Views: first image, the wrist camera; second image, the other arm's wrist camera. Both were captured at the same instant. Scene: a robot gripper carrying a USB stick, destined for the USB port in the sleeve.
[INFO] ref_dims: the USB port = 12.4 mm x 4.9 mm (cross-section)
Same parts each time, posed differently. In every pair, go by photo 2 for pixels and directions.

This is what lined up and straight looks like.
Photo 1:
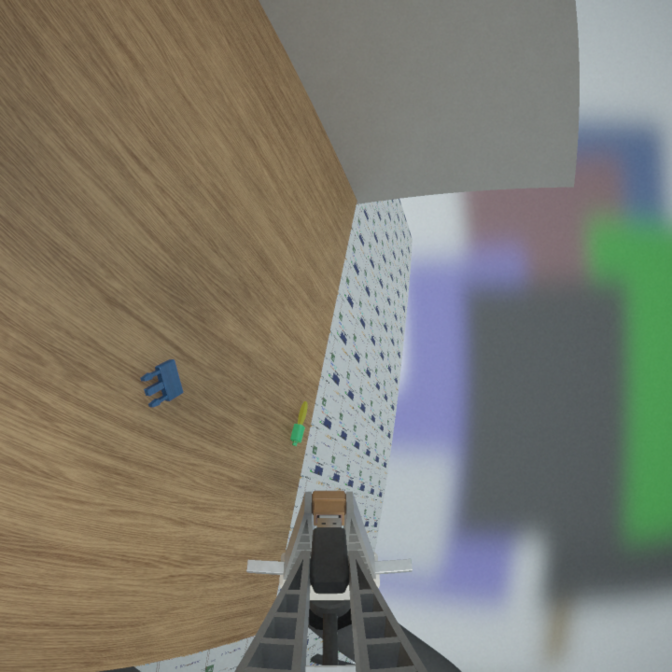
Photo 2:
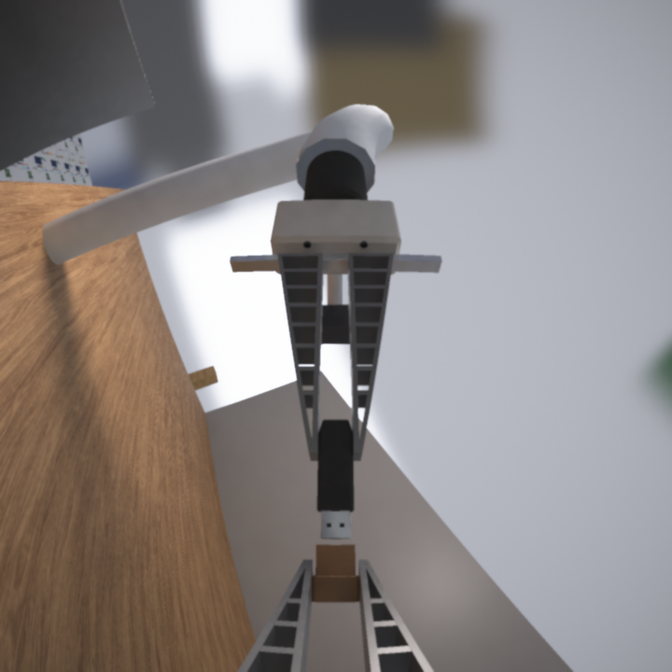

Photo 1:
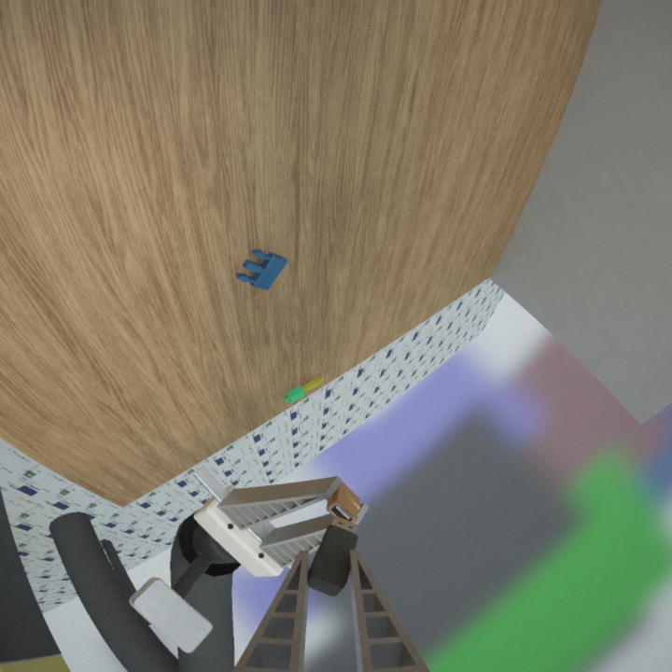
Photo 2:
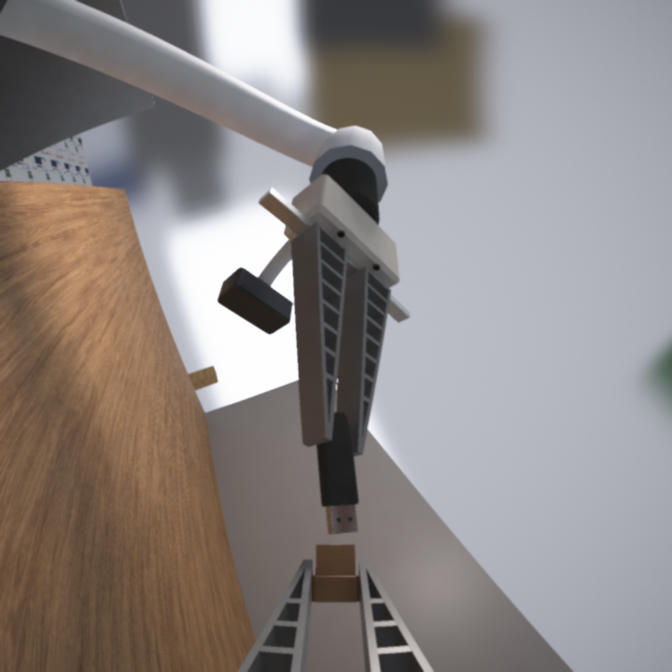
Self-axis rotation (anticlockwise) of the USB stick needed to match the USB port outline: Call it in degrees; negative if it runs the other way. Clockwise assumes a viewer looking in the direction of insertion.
-26

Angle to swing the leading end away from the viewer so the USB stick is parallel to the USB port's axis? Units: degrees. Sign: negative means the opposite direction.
-5

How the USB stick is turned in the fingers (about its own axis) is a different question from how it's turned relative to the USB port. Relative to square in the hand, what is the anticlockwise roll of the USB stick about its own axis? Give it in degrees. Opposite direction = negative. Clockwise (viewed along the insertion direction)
-21

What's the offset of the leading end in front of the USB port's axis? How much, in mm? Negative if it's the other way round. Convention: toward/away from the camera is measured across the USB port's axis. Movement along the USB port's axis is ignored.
0.0

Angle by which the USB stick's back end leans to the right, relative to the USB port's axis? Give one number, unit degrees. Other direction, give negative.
-5
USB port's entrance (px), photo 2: (335, 545)
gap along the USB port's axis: 5.2 mm

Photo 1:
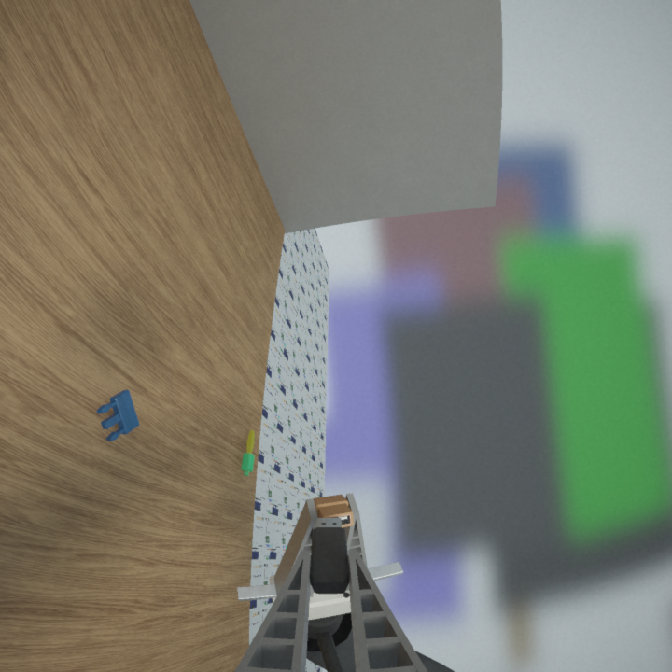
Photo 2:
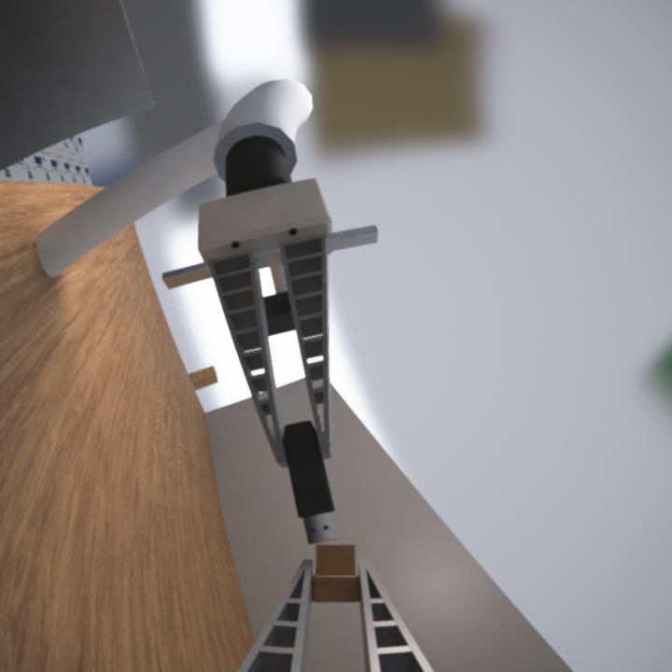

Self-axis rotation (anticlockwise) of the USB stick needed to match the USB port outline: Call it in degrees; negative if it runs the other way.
3

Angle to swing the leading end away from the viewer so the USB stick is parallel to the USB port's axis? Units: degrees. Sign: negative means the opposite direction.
-5

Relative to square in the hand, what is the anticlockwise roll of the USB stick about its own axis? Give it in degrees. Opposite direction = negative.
0

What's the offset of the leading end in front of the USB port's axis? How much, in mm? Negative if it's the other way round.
-1.4

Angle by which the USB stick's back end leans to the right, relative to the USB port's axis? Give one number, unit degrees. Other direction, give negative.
-13
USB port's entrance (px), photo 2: (335, 545)
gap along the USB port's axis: 1.6 mm
